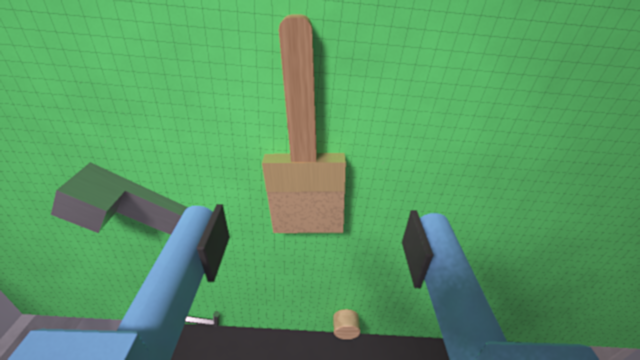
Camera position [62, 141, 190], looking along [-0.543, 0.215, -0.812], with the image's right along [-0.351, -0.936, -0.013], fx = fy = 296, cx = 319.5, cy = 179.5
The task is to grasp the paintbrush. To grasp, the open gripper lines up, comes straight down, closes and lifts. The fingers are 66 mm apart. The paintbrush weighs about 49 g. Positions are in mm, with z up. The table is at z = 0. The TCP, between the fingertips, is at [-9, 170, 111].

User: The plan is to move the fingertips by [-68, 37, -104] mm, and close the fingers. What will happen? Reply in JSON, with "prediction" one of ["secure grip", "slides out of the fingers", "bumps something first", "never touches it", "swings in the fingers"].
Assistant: {"prediction": "secure grip"}

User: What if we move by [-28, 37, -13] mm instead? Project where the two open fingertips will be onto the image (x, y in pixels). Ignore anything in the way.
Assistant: [198, 260] and [335, 264]

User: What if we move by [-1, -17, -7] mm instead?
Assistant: [272, 197] and [446, 203]
